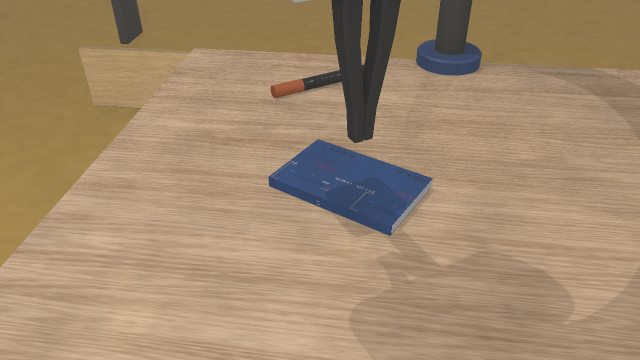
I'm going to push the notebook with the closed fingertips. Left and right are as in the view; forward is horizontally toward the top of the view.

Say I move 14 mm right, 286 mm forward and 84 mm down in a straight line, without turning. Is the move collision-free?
Yes
